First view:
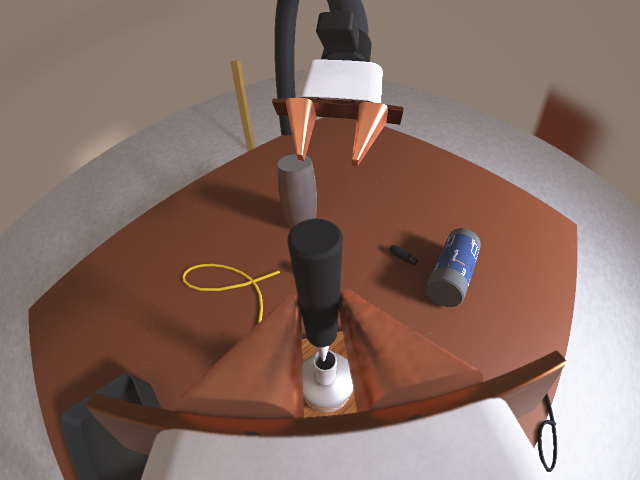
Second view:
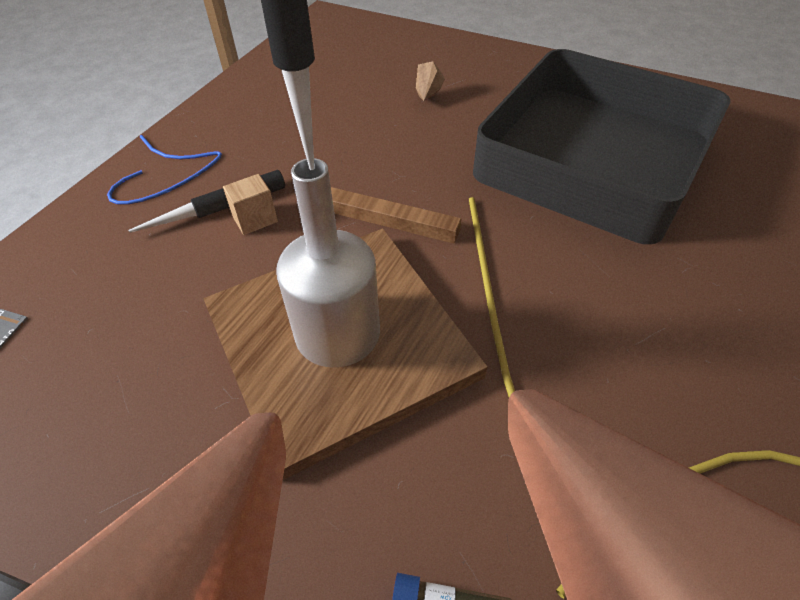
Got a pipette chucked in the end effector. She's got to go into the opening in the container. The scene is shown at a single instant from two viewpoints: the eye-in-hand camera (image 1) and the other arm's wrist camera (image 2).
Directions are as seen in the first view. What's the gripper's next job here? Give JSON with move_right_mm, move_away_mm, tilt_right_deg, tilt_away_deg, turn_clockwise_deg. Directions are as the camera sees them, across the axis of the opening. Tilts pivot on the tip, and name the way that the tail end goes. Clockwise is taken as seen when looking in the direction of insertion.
{"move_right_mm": 1.1, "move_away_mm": -0.3, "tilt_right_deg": 0, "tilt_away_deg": 0, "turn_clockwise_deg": 0}
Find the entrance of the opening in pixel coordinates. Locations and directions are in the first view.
(325, 360)
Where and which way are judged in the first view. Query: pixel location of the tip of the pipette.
(323, 359)
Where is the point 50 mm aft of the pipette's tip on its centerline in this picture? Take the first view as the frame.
(321, 333)
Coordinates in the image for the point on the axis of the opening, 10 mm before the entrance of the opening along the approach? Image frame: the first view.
(324, 356)
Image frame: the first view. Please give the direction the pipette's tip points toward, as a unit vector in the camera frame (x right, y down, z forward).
[0.04, 0.66, 0.75]
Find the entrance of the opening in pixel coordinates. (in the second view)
(309, 169)
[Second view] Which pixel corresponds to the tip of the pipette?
(312, 168)
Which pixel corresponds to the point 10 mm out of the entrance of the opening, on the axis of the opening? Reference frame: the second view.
(306, 150)
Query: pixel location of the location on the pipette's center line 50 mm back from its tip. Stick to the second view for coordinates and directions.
(294, 62)
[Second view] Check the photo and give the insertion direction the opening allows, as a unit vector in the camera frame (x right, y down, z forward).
[0.02, 0.63, 0.78]
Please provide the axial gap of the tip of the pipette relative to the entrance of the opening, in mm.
0.2 mm
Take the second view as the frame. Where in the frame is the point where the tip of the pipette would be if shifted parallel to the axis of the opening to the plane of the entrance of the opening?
(312, 168)
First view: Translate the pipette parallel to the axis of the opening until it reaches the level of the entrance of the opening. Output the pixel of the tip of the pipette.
(323, 359)
